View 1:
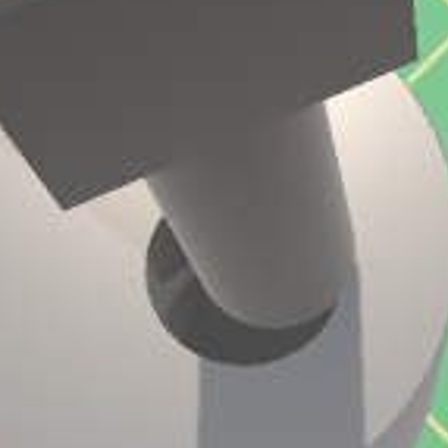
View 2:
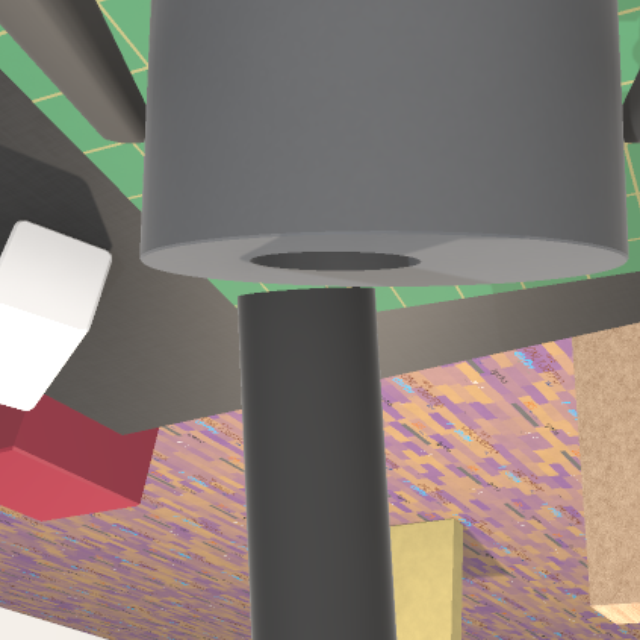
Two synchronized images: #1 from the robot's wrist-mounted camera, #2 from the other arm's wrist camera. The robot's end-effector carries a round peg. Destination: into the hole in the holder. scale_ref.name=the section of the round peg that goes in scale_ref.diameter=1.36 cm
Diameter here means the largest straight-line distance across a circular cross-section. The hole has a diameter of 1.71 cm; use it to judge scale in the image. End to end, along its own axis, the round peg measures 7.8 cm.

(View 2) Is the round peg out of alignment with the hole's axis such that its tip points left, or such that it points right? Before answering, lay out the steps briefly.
Tip at [306, 292]
30 mm back along its center line: [323, 610]
If it were straight, that would be at [302, 613]
The difference has a component of 21.0 px right
At about 10.66 px/mm, that's 21.0 / 10.66 = 2.0 mm
Its rear end leans asin(2.0 / 30) = 4° that way, so its tip points left
Answer: left

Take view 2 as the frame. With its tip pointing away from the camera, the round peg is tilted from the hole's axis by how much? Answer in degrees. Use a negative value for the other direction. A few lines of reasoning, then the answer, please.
If it were straight, the round peg would be seen about 86° from end-on
It's seen about 87° from end-on
Its rear end leans 87 - 86 = 1° farther from the camera, so its tip points closer to the camera
Answer: -1

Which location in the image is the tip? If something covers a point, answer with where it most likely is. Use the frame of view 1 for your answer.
[275, 249]

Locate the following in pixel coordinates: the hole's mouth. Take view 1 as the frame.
[243, 267]

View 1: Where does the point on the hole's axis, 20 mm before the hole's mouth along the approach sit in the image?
[229, 195]

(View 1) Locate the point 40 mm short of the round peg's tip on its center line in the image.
[207, 73]

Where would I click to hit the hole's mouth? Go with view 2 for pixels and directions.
[336, 262]

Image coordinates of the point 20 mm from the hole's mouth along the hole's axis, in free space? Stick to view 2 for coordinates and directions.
[334, 468]

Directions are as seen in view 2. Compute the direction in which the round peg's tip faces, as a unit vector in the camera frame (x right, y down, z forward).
[-0.06, -0.99, 0.12]

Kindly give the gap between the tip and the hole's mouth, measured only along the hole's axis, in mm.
3.1 mm

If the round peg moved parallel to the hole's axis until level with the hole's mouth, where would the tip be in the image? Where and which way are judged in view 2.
[307, 261]

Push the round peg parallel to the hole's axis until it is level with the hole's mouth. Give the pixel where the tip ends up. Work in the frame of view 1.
[276, 259]

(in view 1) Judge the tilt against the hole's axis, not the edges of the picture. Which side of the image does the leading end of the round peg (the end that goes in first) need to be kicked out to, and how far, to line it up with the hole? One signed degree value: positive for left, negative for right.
4°

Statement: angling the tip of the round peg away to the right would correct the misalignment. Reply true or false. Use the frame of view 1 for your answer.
false
